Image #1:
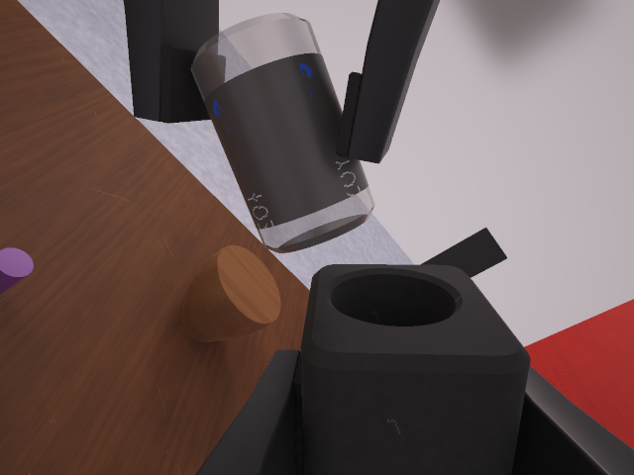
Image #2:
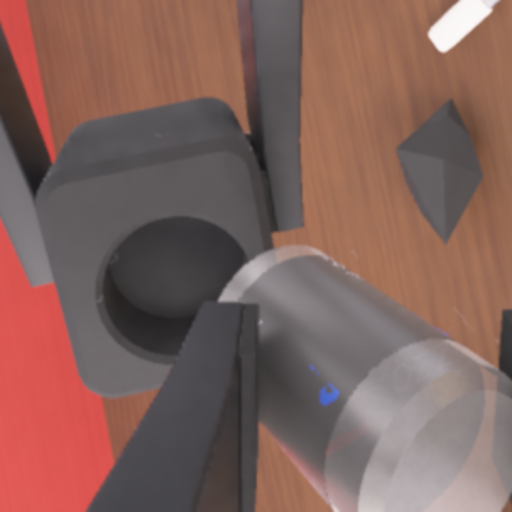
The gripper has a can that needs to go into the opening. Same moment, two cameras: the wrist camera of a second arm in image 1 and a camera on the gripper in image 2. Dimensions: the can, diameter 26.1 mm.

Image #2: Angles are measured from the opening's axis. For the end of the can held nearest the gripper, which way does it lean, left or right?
right
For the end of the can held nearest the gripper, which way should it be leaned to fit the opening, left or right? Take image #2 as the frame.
left
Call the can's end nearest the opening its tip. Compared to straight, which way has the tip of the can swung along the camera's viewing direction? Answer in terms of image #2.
Toward the camera
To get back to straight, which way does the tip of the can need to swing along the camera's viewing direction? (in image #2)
Away from the camera
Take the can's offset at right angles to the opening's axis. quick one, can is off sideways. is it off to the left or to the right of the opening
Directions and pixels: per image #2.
to the right
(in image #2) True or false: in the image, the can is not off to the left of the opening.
True
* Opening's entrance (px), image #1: [391, 292]
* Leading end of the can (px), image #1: [322, 232]
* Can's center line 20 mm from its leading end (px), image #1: [289, 146]
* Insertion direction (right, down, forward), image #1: [0.01, 0.95, 0.30]
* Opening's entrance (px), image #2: [178, 290]
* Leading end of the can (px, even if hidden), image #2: [274, 314]
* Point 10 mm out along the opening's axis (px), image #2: [180, 316]
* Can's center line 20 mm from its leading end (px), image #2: [344, 376]
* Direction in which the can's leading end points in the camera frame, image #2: [-0.48, -0.20, 0.86]
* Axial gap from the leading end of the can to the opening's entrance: 13.5 mm
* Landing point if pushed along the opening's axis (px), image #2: [263, 279]
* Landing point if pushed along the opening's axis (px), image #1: [322, 288]
